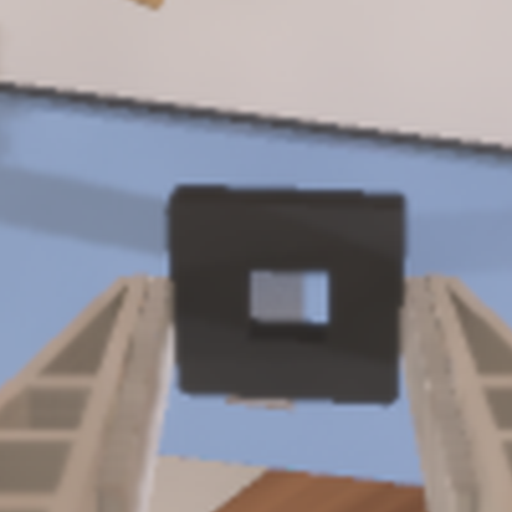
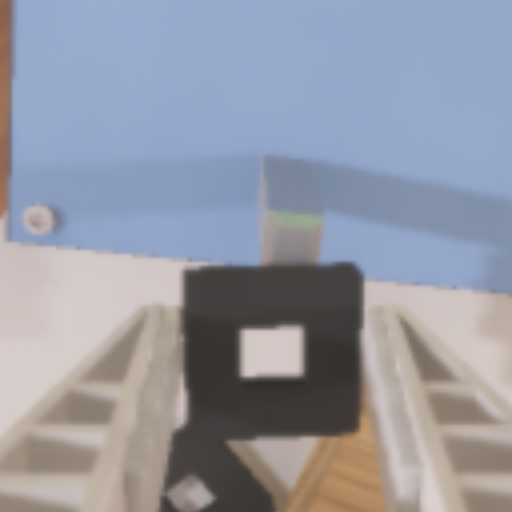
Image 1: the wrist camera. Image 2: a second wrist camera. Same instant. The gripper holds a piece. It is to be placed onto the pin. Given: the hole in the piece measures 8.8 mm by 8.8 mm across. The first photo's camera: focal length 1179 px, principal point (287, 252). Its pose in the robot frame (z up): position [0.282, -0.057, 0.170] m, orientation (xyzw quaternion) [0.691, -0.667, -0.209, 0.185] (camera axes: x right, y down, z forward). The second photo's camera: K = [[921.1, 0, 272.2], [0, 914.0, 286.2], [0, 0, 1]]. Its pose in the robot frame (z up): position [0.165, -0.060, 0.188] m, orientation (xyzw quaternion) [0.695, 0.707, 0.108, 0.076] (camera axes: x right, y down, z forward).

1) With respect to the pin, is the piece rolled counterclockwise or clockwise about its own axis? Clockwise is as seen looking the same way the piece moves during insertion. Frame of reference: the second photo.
Counterclockwise

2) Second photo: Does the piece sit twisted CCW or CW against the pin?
It sits twisted 7° CCW.

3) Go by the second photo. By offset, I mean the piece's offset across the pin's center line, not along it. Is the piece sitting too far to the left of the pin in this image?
Yes

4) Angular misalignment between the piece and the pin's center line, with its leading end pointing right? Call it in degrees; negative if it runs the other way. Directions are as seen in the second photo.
-4

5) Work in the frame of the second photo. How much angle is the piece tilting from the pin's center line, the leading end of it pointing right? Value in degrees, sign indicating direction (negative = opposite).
-4

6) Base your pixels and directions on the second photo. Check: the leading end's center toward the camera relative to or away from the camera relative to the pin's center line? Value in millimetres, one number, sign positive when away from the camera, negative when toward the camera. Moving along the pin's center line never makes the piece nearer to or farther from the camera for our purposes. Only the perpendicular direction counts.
+14

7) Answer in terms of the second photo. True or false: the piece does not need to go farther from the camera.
True
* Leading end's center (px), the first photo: (289, 287)
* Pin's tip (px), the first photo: (263, 385)
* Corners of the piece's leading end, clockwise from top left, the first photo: (171, 182), (408, 191), (398, 384), (183, 373)
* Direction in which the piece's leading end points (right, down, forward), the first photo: [0.09, -0.51, 0.86]
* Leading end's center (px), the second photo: (271, 347)
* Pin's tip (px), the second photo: (293, 244)
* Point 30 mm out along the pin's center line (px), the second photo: (305, 330)
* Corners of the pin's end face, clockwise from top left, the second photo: (276, 224), (314, 228), (309, 264), (271, 260)
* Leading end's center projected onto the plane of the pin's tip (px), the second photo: (270, 338)
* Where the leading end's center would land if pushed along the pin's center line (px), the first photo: (290, 274)

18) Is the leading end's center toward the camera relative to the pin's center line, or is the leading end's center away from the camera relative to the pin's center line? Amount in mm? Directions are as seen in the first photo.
Toward, 15 mm

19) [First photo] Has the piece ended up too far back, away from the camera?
No
